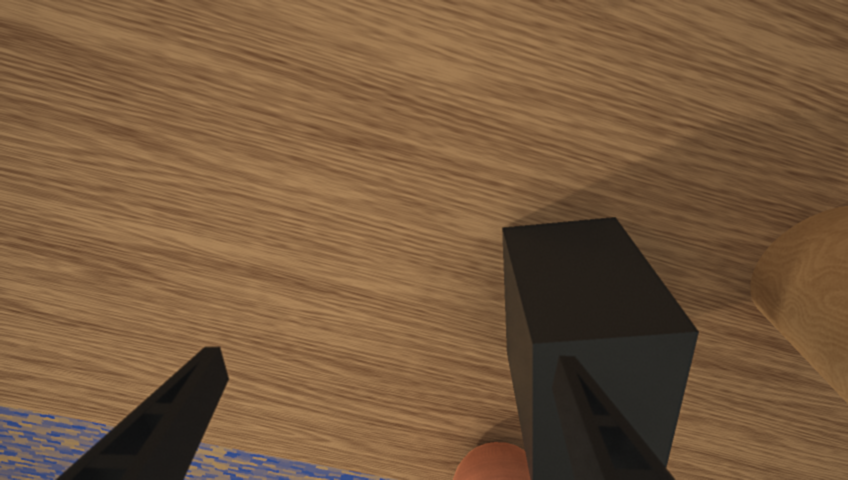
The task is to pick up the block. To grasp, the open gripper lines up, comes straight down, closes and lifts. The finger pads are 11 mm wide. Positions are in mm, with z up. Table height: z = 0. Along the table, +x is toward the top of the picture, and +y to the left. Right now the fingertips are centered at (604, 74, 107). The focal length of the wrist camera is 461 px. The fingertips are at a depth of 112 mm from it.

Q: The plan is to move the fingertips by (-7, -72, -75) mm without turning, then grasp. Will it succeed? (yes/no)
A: no

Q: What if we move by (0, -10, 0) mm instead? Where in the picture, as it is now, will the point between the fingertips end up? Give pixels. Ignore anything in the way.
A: (431, 368)

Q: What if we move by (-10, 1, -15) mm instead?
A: (390, 352)

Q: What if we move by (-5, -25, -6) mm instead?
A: (489, 367)

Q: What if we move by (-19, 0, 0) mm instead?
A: (392, 420)

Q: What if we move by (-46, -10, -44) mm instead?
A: (432, 370)

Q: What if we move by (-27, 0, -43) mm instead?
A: (402, 332)

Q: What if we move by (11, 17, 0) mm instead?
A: (312, 331)

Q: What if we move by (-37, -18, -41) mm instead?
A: (452, 357)
